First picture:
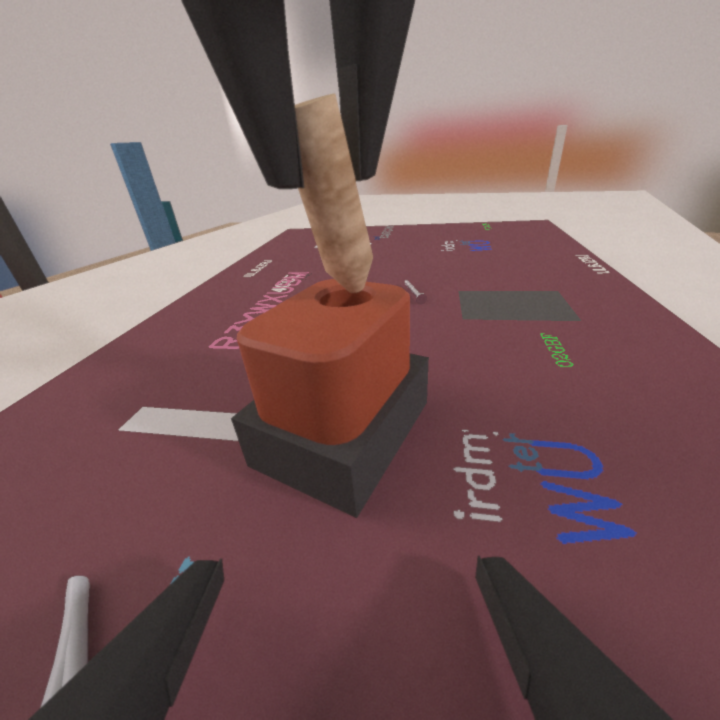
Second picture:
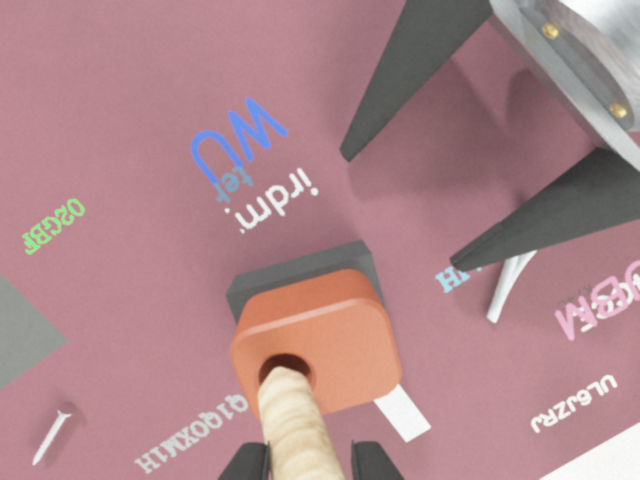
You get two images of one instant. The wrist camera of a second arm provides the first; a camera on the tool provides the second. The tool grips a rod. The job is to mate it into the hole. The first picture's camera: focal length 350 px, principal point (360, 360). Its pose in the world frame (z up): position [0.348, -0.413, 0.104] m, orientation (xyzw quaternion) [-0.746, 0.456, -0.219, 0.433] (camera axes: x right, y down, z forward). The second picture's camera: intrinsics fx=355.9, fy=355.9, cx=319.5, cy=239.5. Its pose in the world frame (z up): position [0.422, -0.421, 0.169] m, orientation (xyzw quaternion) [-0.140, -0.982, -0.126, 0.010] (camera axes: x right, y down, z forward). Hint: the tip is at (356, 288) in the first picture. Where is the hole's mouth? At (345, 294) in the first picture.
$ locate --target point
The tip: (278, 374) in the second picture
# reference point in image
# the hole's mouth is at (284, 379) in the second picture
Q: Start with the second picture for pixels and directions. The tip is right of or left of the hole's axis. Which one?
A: Left

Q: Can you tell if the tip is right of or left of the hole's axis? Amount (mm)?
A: Left, 2.3 mm

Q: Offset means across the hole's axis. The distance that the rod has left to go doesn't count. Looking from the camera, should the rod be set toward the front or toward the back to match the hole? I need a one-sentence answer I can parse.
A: It should be set toward the back.

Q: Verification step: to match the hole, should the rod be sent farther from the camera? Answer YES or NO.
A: YES
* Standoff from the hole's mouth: 2.8 mm

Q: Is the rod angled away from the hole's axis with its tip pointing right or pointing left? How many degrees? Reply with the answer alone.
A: Left, 13 deg

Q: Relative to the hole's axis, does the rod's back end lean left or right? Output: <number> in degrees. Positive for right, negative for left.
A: 13
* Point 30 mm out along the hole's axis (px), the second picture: (280, 447)
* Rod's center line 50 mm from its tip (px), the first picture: (310, 126)
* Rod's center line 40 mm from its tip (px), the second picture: (306, 473)
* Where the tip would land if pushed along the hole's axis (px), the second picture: (279, 370)
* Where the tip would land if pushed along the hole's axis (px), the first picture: (356, 295)
